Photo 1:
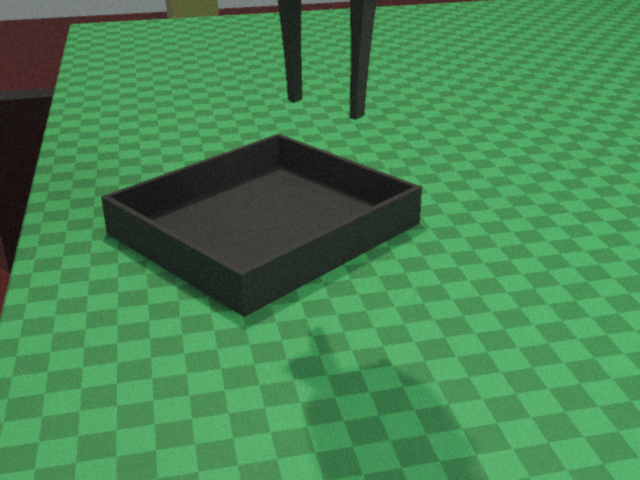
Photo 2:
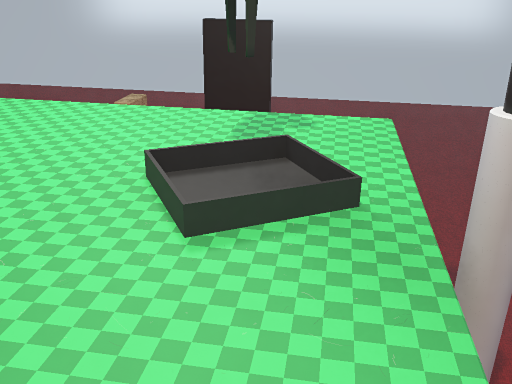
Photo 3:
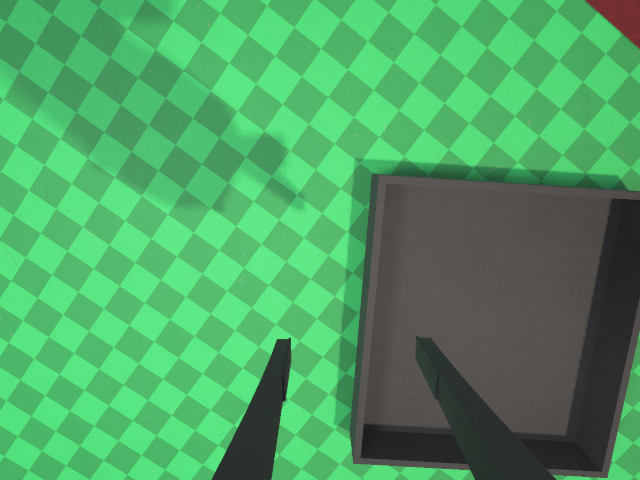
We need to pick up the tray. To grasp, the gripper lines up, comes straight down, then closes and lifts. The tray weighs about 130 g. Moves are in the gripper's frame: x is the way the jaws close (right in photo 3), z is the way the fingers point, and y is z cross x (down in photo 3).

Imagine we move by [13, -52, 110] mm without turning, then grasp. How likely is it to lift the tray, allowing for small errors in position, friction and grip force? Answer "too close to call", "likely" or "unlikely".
unlikely

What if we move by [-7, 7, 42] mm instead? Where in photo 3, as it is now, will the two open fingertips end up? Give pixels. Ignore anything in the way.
[282, 319] and [376, 318]

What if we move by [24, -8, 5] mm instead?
[363, 318] and [485, 317]

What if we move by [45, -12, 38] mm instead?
[408, 279] and [506, 278]

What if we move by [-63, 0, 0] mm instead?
[96, 351] and [220, 349]

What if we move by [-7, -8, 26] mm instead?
[276, 298] and [381, 297]

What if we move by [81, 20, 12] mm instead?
[521, 384] and [633, 382]

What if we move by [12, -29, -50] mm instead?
[333, 321] and [543, 318]
